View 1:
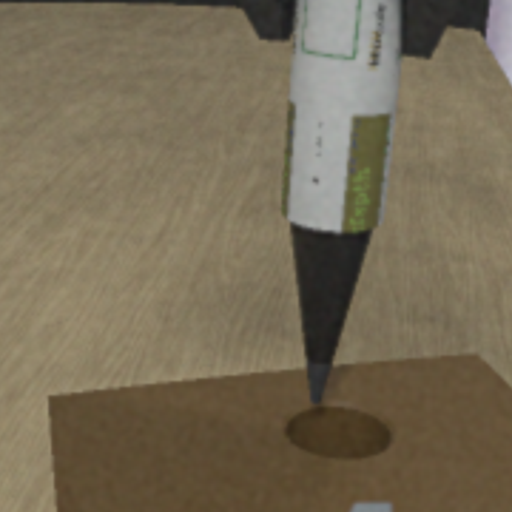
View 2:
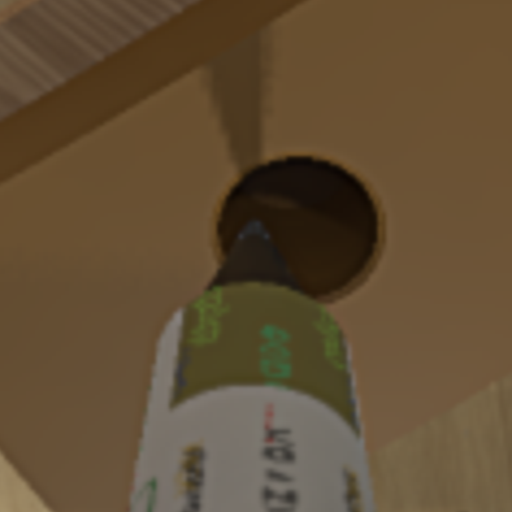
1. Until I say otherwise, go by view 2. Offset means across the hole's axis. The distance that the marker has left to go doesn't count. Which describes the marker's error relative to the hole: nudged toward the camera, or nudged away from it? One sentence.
It's nudged toward the camera.
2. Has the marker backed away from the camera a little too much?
No
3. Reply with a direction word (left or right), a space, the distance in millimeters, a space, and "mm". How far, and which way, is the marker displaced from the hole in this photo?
left 5.6 mm
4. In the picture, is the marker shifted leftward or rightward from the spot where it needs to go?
It's shifted leftward.
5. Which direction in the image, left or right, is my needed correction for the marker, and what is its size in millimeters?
Right, 5.6 mm
